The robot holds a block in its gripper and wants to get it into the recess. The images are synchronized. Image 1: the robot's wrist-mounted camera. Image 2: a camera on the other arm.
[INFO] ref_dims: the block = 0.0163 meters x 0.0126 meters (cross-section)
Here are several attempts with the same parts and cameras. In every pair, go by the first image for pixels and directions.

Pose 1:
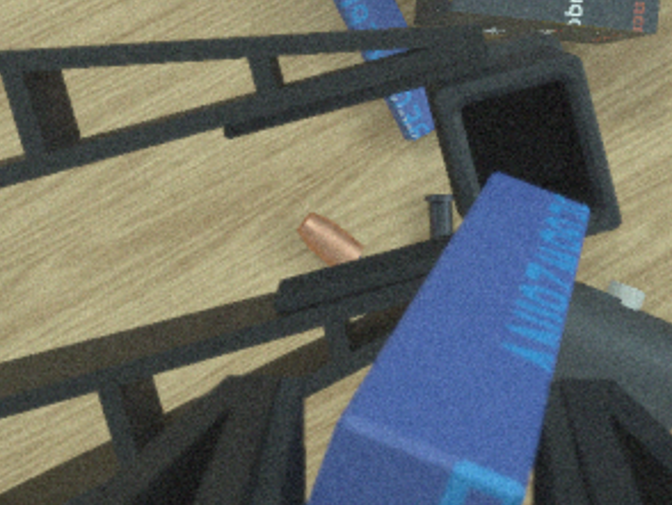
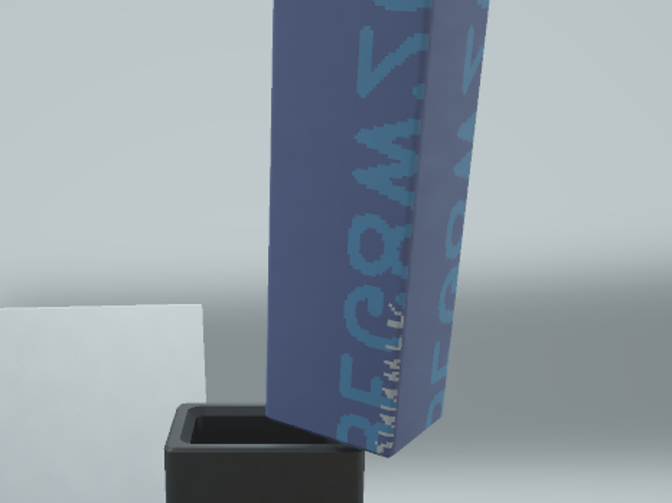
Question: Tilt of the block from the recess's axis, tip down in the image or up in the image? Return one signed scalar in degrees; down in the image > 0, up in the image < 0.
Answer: -3
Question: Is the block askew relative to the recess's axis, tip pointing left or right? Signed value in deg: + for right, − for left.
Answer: +9
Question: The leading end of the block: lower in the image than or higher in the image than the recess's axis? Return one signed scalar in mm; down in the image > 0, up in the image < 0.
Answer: +10.7

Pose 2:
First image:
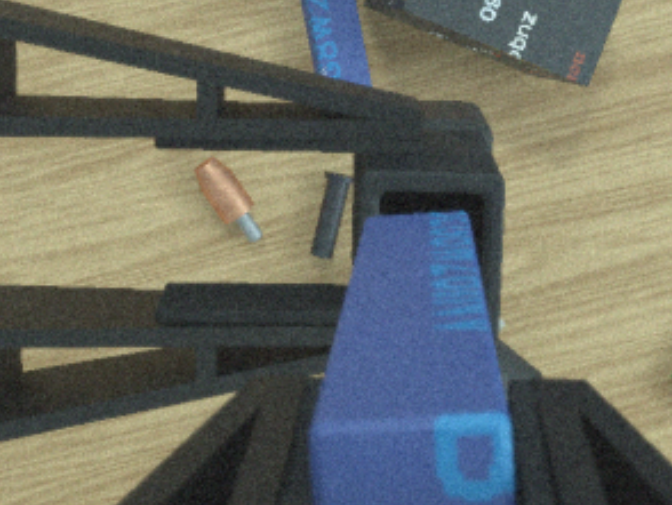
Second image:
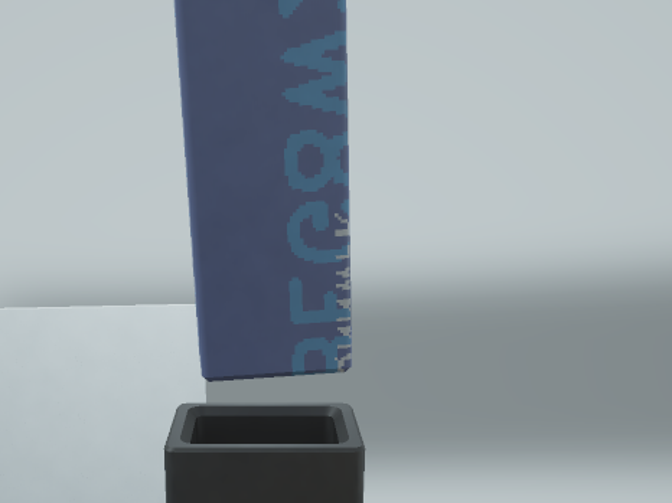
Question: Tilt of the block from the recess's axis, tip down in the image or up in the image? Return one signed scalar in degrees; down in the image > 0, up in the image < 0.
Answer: +3
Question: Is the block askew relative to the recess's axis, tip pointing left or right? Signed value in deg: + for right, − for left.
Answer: +2
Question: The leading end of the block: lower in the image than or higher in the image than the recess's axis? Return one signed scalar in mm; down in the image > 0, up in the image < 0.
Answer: +0.8

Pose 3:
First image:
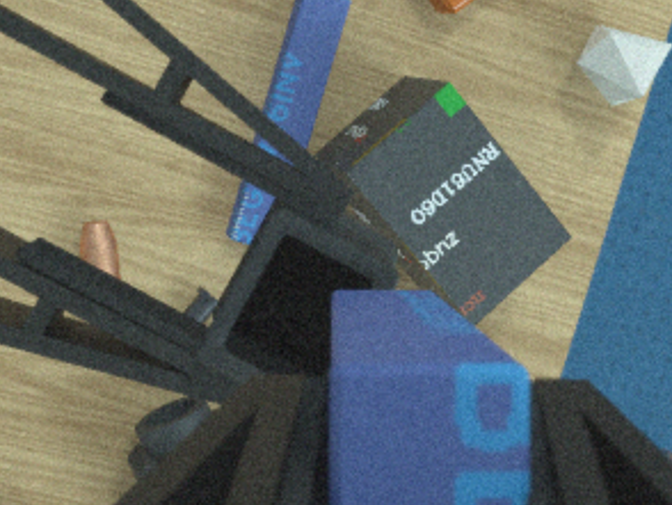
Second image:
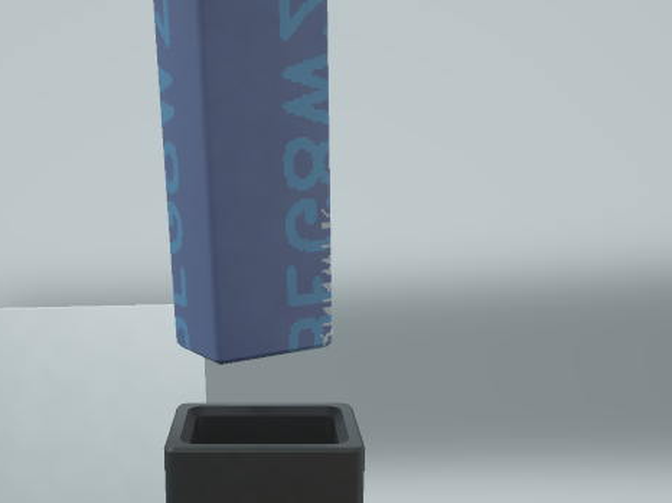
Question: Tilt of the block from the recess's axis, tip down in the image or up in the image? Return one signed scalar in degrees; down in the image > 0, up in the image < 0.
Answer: +2
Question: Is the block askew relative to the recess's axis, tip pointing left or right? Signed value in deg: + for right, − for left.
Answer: 0
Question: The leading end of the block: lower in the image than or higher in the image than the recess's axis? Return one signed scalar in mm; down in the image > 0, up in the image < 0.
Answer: +4.3

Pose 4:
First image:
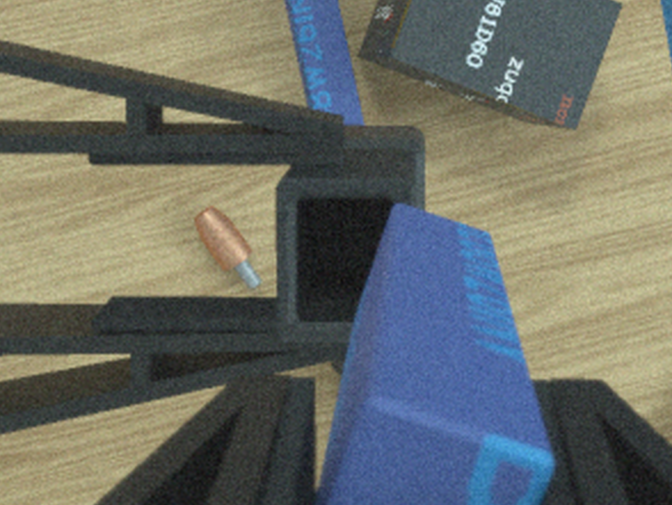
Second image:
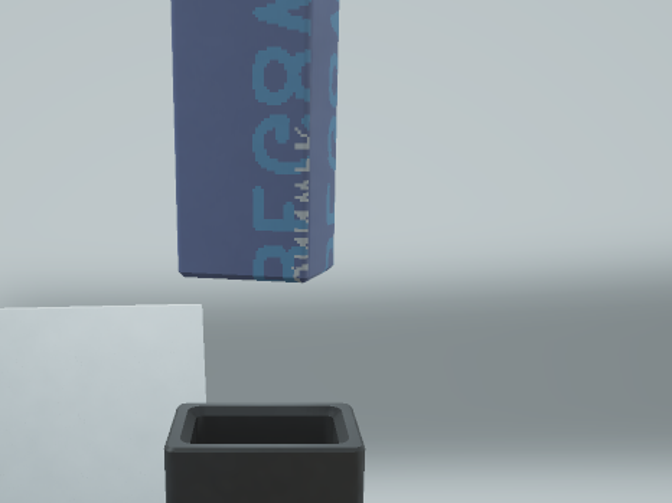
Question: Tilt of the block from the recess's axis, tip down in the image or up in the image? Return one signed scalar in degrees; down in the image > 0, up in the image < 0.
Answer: 0
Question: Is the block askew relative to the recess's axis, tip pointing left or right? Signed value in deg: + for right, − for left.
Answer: 0
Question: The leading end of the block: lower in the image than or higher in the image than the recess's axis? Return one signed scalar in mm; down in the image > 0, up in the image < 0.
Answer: -0.7
